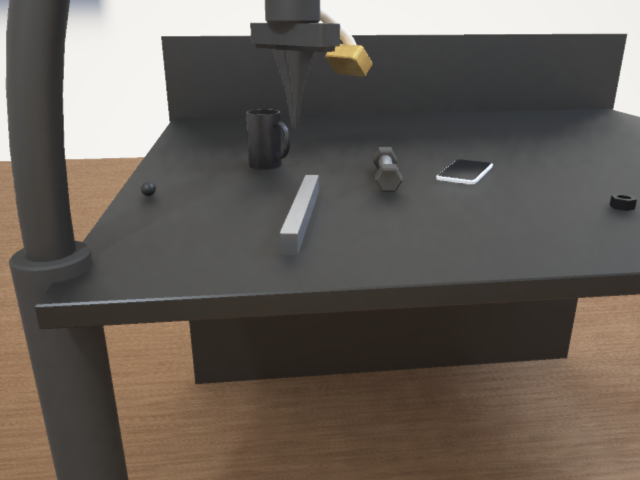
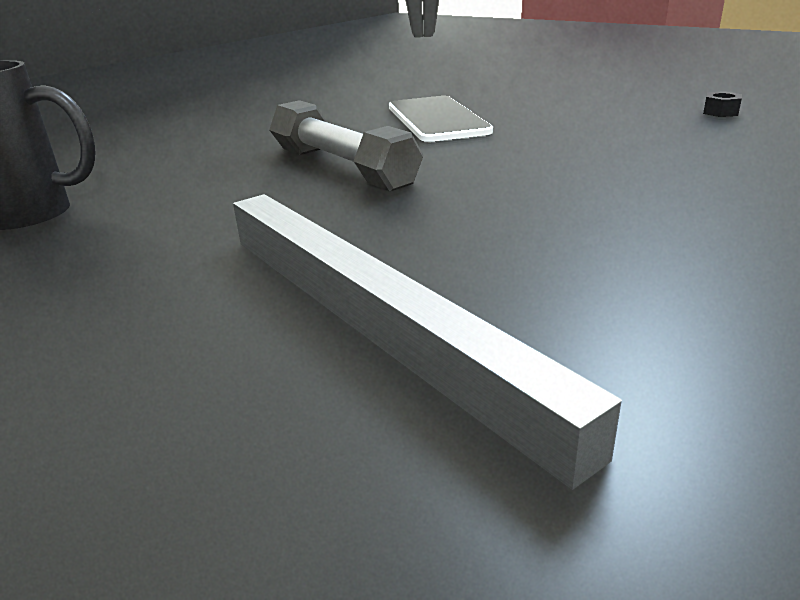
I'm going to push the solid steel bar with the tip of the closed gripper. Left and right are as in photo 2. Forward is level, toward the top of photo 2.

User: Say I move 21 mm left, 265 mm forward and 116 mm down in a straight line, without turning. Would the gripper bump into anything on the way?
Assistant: Yes
